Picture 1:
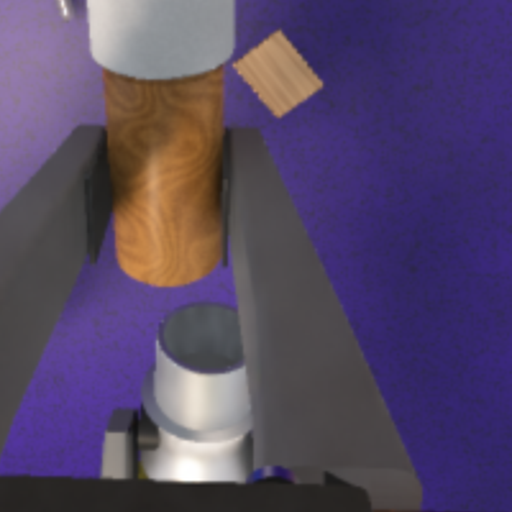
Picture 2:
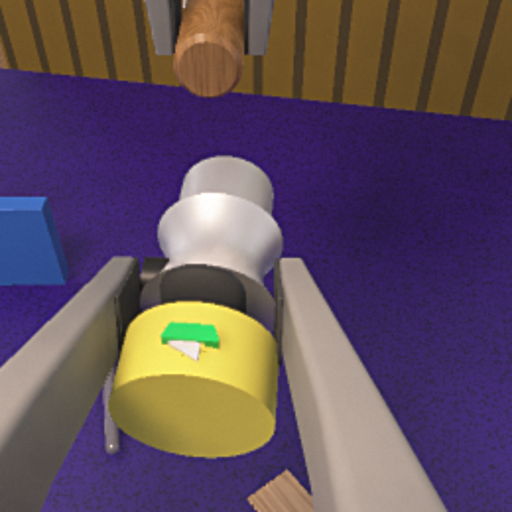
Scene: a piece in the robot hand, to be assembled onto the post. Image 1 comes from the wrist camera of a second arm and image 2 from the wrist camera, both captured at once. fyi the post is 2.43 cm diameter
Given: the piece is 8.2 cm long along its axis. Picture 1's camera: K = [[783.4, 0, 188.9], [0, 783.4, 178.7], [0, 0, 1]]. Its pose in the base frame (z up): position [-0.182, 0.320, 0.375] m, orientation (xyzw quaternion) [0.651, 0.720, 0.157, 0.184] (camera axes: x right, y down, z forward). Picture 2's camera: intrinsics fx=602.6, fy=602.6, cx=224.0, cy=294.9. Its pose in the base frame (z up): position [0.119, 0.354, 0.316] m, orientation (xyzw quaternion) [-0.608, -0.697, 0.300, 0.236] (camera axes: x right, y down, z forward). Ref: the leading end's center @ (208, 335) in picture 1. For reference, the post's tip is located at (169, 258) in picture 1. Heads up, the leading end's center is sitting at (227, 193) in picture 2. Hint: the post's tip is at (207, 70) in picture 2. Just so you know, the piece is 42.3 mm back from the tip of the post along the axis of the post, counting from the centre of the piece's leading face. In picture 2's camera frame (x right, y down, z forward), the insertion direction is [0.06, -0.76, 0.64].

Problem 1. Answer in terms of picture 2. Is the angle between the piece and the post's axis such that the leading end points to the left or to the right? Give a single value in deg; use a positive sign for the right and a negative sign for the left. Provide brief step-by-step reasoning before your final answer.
Leading end at (227, 193)
50 mm back along its center line: (208, 313)
If it were straight, that would be at (218, 314)
The difference has a component of 10.0 px to the left
At about 3.69 px/mm, that's 10.0 / 3.69 = 2.7 mm
Its tail end leans asin(2.7 / 50) = 3° that way, so its leading end points to the right
So: 3

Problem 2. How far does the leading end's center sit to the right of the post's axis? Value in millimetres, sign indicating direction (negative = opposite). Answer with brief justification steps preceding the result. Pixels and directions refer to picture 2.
Leading end at (227, 193), post at (207, 70)
Gap along the axis ≈ 42.3 mm
Pushed straight on, it lands at (233, 118)
Its miss has a component of 31.3 px to the right
Scale that way ≈ 2.8 px/mm
Offset = 31.3 / 2.8 = 11.2 mm
So: 11.2

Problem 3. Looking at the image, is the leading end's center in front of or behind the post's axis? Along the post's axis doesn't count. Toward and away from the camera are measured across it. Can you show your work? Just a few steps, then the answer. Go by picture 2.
Picture 2: leading end at (227, 193), post at (207, 70)
Picture 1: leading end at (208, 335), post at (169, 258)
Let g be the gap along the axis, d the offset away from picture 2's camera, and s the offset to the right in picture 2
s ≈ 11.2 mm
In picture 2 it looks 35.9 mm out along the axis: 0.5 g + 0.87 d - 0.04 s = 35.9
In picture 1 it looks 22.0 mm out along the axis: 0.79 g - 0.62 d - 0.03 s = 22.0
Solving: g = 42.1 mm, d = 17.6 mm
So: Behind

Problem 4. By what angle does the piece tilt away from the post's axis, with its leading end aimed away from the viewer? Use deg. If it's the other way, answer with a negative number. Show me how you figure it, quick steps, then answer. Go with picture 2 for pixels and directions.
If it were straight, the piece would be seen about 40° from end-on
It's seen about 41° from end-on
Its tail end leans 41 - 40 = 1° away from the viewer, so its leading end points toward the viewer
So: -1
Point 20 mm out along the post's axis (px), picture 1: (171, 322)
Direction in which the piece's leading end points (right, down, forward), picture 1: [0.04, -0.84, -0.54]
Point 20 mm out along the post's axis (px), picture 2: (203, 102)
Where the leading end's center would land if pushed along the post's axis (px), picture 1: (209, 212)

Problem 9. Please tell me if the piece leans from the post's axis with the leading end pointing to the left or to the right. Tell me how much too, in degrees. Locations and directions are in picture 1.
3 deg right

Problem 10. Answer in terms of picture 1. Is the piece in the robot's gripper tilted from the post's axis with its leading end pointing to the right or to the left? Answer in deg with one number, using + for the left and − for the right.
-3
